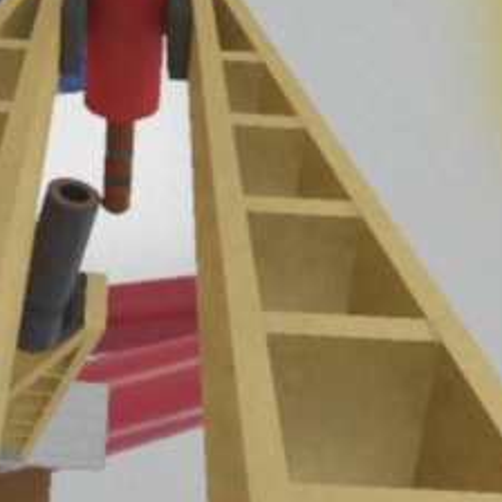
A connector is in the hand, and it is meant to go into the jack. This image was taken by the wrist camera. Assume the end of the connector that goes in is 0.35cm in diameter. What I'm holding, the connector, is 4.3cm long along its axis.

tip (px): (115,209)
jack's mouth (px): (74,193)
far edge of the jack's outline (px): (77,185)
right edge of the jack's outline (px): (90,198)
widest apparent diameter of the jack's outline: 33 px
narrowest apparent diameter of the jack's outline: 18 px
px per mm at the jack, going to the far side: 4.4
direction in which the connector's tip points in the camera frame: [-0.06, 0.92, 0.38]
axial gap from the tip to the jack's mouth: 2.9 mm
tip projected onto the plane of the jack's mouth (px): (109,229)
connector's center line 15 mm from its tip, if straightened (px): (151,100)
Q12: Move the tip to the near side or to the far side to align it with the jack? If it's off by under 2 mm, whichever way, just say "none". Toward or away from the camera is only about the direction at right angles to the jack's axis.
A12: far side
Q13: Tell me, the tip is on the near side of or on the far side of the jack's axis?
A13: near side
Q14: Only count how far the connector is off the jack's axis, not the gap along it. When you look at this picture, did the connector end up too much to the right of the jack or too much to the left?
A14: right
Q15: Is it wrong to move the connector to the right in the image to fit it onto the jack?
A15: Yes
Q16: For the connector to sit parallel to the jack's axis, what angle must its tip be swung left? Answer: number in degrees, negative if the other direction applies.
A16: 13
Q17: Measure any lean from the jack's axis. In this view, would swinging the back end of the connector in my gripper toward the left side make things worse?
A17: Yes
